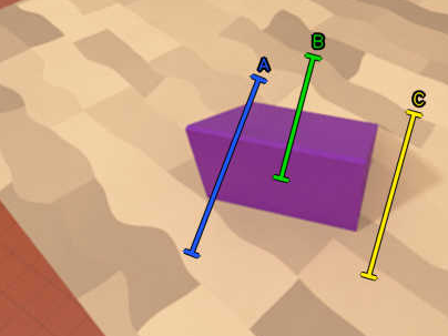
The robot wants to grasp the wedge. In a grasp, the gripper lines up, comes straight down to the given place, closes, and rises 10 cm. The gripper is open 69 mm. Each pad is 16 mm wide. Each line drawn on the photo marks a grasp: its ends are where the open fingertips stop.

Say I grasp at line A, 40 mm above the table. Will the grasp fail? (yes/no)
yes
